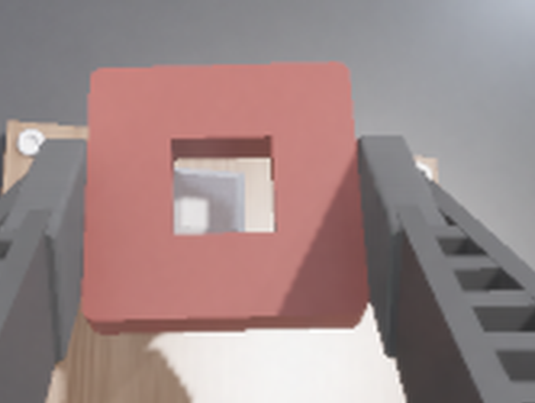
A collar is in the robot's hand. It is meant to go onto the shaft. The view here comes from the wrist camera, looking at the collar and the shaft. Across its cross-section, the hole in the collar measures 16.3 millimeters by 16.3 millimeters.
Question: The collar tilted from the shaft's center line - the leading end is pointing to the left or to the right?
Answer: Right
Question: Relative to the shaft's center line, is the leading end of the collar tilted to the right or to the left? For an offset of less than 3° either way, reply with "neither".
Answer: Right
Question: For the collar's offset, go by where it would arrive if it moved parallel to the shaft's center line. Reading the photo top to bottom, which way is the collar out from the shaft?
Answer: Toward the bottom
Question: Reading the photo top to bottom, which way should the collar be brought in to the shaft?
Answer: Toward the top
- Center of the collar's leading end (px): [223, 204]
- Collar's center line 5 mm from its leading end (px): [222, 192]
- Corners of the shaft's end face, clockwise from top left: [182, 173], [236, 178], [237, 229], [182, 225]
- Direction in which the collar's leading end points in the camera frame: [0.02, 0.42, 0.91]
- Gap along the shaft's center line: 9.1 mm
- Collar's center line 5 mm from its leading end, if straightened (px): [230, 193]
